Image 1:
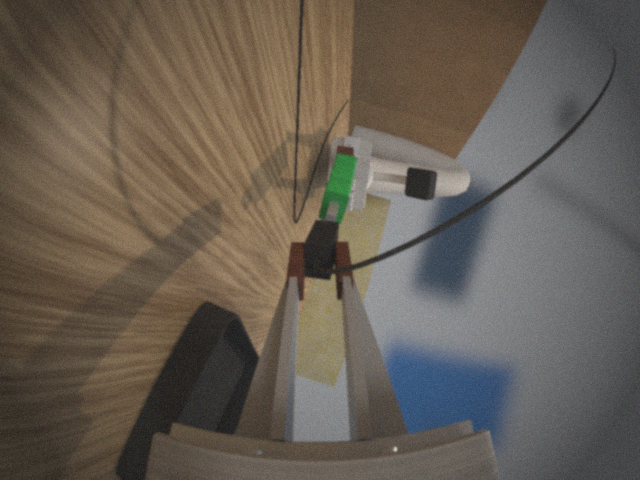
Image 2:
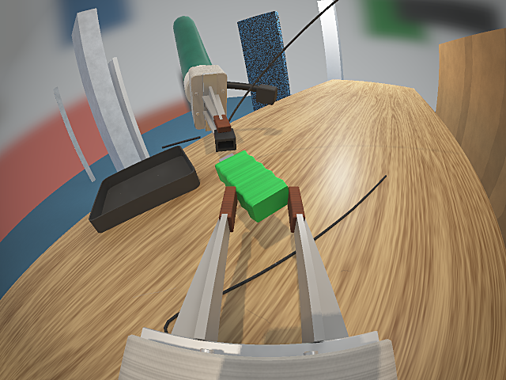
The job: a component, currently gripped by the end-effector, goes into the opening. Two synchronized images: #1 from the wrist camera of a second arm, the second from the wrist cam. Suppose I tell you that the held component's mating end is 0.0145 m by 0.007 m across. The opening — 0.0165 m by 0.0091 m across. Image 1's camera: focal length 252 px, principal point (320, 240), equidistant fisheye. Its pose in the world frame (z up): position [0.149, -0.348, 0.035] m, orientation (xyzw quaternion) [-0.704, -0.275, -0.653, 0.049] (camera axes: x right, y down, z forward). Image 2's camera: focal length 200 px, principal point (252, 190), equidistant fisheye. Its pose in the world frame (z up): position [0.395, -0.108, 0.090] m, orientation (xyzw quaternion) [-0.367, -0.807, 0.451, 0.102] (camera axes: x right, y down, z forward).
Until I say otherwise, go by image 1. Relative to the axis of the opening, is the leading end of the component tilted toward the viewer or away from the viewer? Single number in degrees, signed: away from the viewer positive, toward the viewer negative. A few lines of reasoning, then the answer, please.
Leading end at (329, 221)
50 mm back along its center line: (340, 181)
If it were straight, that would be at (338, 198)
The difference has a component of 17.0 px toward the viewer
At about 1.06 px/mm, that's 17.0 / 1.06 = 16.0 mm
Its back end leans asin(16.0 / 50) = 19° that way, so its leading end points away from the viewer
So: 19
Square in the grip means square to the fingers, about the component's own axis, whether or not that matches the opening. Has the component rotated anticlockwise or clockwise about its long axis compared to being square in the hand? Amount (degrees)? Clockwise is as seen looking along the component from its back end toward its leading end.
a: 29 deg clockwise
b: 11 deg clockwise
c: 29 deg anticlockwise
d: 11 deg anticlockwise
d
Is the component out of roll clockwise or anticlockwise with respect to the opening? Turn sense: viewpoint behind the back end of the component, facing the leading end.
Anticlockwise
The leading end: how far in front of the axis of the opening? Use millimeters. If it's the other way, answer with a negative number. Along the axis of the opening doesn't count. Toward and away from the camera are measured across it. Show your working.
Image 1: leading end at (329, 221), opening at (326, 236)
Image 2: leading end at (226, 159), opening at (225, 145)
Let g be the gap along the axis, d the offset away from image 1's camera, and s the offset to the right in image 1
s ≈ -1.8 mm
In image 1 it looks 11.0 mm out along the axis: 0.5 g - 0.87 d - 0.01 s = 11.0
In image 2 it looks -2.2 mm across the axis (right is positive): -0.99 d - 0.16 s = -2.2
Solving: g = 26.3 mm, d = 2.5 mm
So: -2.5
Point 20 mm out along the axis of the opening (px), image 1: (331, 222)
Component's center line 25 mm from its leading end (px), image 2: (238, 171)
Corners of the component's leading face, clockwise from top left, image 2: (218, 159), (231, 153), (233, 159), (220, 165)
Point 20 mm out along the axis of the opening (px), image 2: (227, 153)
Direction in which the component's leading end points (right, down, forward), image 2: [-0.51, -0.52, 0.69]
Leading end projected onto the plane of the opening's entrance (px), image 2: (224, 147)
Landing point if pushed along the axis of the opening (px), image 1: (323, 238)
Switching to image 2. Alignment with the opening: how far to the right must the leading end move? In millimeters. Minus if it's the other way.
2.2
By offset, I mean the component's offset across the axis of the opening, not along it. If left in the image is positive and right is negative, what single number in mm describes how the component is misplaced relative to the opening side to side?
+2.2 mm
